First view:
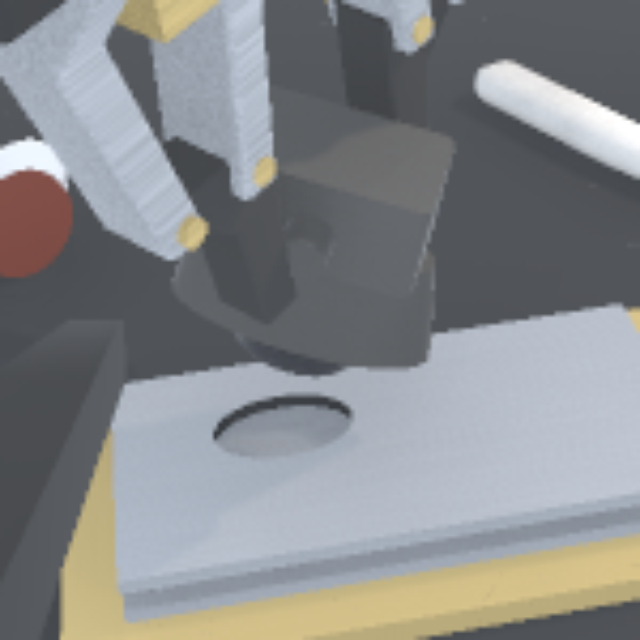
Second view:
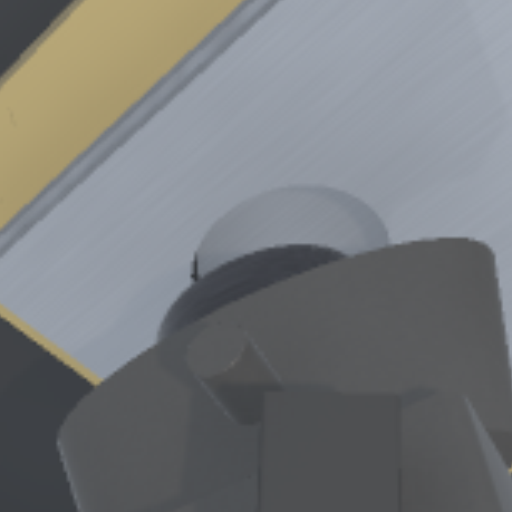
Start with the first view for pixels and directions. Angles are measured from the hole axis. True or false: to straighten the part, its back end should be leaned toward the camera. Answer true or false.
false
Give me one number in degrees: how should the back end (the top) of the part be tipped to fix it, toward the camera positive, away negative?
-16°
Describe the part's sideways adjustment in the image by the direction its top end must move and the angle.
Left, 13°
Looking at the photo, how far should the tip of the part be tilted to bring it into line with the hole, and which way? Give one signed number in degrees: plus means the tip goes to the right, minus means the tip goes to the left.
13°
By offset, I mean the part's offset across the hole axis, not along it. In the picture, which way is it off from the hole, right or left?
right
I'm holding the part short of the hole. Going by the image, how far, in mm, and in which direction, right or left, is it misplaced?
4.2 mm, right
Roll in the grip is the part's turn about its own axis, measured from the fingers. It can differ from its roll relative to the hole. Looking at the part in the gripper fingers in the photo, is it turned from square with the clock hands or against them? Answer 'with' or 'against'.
against
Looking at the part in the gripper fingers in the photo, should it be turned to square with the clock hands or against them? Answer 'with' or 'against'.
with
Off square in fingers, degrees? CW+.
-23°
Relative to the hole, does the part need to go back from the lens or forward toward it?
Forward toward the lens, 4.7 mm.
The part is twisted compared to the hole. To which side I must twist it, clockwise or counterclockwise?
Counterclockwise
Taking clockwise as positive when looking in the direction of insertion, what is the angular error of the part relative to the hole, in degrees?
22°
